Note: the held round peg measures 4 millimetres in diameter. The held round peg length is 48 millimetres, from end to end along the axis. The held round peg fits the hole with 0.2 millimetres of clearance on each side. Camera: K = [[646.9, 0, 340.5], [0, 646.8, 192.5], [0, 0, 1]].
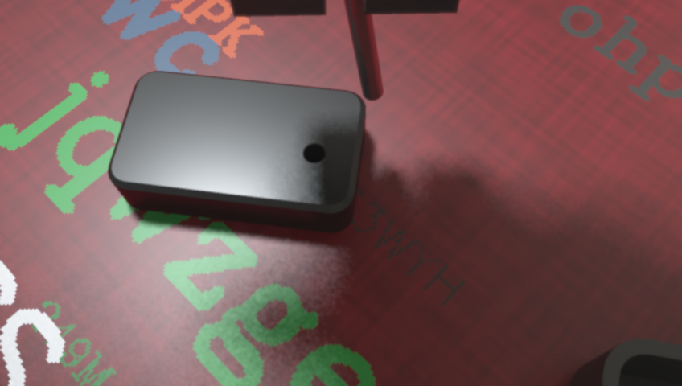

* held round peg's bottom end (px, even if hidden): (373, 93)
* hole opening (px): (314, 153)
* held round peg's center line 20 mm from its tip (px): (360, 18)
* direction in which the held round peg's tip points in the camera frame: [0.15, 0.48, 0.86]
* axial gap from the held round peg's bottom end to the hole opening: 9.2 mm
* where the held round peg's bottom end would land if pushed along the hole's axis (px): (372, 119)
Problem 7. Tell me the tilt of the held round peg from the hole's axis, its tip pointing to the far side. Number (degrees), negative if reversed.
-4.0
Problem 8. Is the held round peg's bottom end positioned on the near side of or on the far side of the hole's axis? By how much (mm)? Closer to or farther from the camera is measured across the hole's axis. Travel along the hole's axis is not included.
far side, 7.5 mm
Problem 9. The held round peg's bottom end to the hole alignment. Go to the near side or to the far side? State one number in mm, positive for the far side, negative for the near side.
-7.5
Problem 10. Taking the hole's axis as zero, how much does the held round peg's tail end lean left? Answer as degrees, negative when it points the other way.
7.8
